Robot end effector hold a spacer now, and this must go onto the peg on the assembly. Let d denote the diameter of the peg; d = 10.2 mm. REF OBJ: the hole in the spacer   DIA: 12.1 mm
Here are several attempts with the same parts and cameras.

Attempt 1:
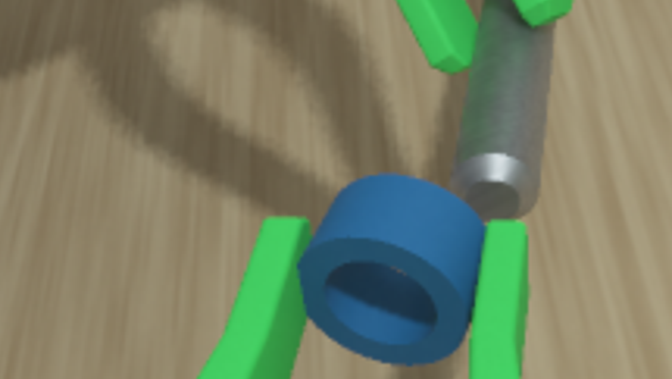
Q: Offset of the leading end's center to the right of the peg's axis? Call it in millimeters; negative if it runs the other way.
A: -7.8
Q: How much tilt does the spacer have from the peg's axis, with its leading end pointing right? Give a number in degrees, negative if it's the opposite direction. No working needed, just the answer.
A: 11.1

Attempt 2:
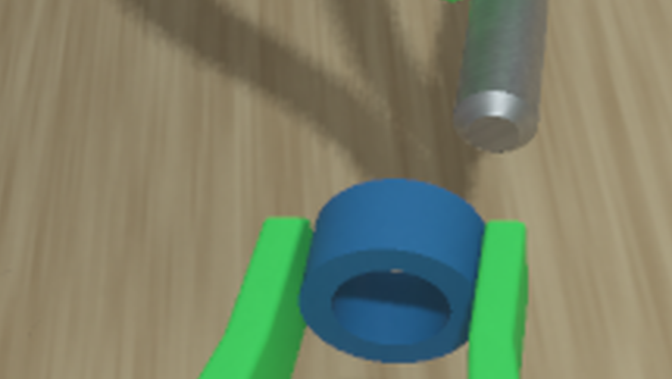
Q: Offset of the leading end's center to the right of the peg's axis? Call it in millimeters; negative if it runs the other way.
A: -8.3
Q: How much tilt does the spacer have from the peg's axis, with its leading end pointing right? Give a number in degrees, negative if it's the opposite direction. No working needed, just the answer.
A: -1.0
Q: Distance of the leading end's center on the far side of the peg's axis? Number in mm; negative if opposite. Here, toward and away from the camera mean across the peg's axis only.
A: -0.1

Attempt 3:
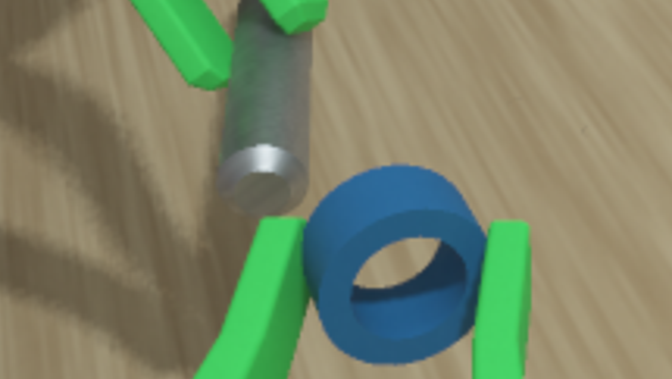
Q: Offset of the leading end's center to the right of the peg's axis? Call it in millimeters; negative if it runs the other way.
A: 13.4
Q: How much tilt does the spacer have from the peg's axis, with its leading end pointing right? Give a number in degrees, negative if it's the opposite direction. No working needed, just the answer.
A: -11.8
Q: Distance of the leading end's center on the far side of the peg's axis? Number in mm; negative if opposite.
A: -2.0

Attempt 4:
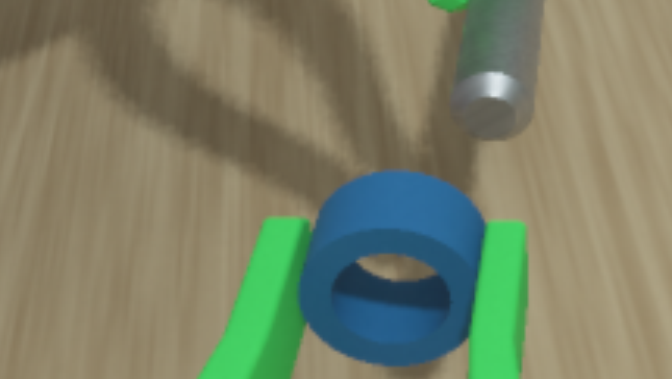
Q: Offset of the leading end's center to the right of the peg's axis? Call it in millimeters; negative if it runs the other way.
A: -7.4
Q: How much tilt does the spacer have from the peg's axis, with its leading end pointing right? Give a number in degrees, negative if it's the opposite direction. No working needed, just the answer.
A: -1.1
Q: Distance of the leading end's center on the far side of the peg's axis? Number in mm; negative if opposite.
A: 3.6

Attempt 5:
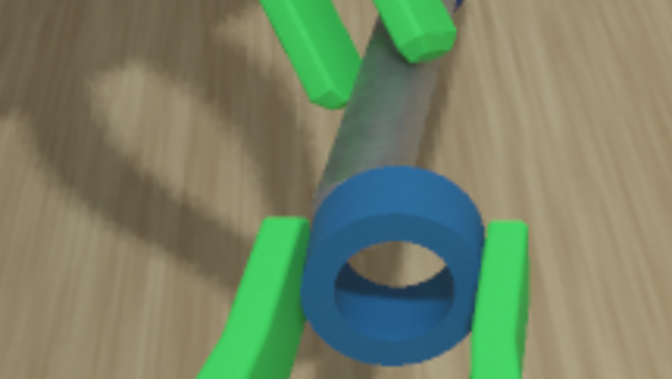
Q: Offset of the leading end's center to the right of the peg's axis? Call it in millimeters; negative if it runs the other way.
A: 5.1
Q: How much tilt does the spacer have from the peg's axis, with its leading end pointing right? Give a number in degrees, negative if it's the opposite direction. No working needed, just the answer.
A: -5.2
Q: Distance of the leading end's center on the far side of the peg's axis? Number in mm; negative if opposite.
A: -5.0

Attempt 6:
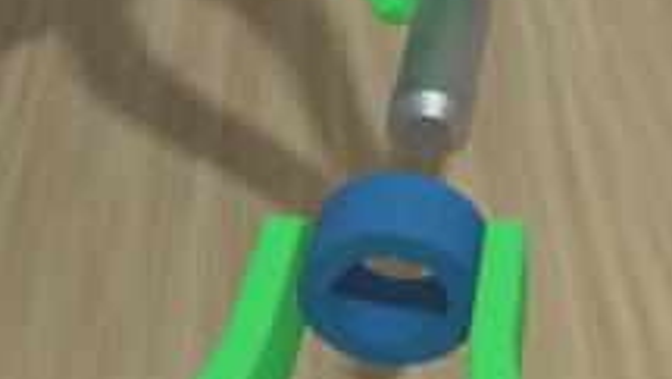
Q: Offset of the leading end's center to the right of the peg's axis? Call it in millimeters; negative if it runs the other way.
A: 0.0
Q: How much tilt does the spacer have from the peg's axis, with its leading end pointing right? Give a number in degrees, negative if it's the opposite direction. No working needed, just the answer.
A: 0.0
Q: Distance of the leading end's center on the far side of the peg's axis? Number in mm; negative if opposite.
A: 0.0

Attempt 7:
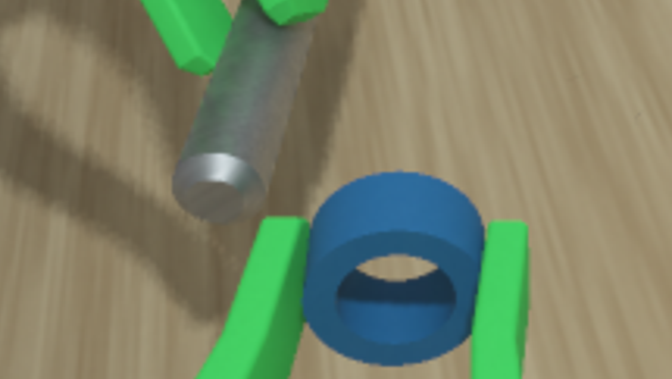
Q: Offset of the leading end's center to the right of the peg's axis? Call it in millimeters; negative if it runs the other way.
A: 19.7
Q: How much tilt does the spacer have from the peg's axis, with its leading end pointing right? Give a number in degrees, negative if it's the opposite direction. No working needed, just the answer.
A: -4.7

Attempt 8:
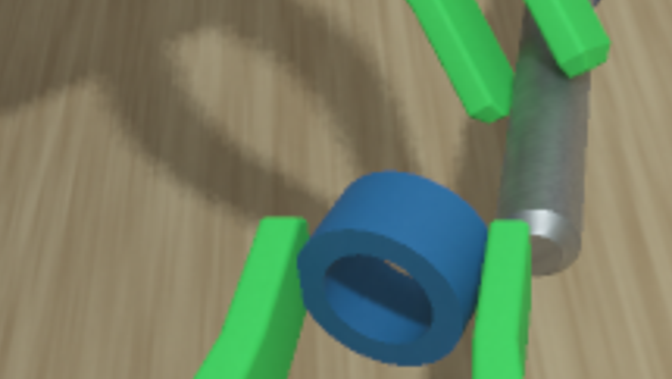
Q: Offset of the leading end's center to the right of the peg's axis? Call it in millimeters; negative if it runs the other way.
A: -13.2
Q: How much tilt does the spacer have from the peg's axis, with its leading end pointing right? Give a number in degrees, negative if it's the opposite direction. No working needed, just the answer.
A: 15.7
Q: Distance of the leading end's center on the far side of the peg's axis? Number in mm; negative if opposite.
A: -4.0
